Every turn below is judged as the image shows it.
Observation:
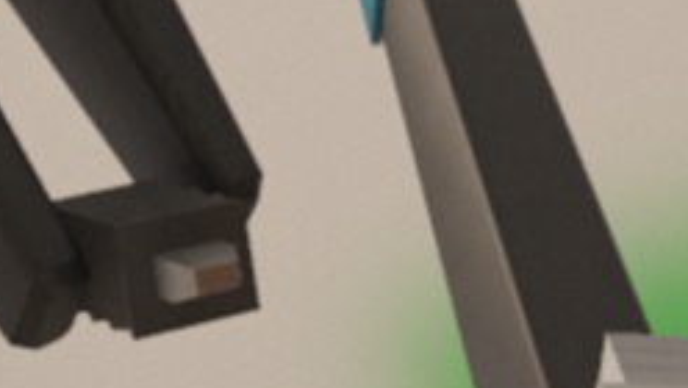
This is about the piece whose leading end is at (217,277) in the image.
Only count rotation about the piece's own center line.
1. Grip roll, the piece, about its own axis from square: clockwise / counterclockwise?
Clockwise

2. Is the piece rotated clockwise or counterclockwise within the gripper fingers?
Clockwise

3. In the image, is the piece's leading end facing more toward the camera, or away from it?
Toward
